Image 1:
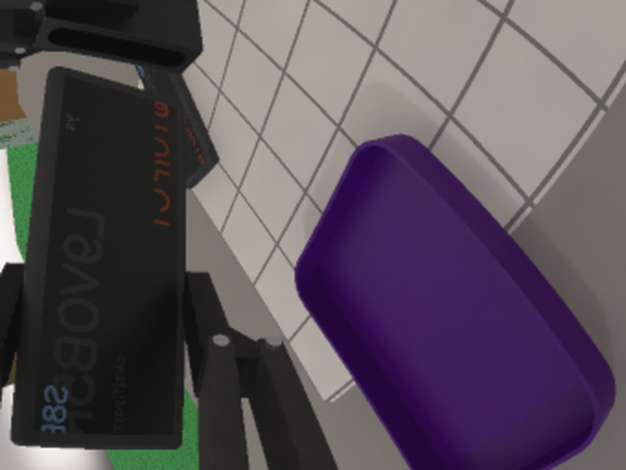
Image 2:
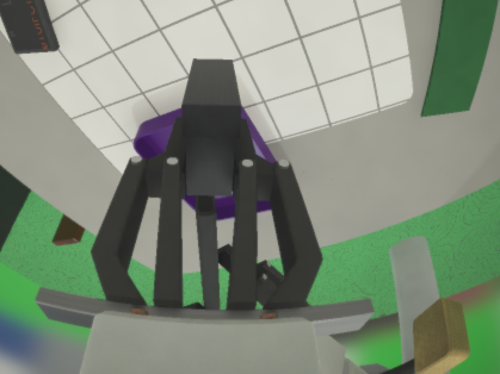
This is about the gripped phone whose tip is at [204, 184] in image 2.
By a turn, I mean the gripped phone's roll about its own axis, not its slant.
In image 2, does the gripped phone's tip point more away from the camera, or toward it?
Toward
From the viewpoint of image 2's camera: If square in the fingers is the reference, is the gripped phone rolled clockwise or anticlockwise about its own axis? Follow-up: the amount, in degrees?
Anticlockwise, 22°
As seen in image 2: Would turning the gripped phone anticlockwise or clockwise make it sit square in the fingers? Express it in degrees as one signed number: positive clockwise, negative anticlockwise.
22
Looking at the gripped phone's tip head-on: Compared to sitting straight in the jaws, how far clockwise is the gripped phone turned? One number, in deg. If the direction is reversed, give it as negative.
-22
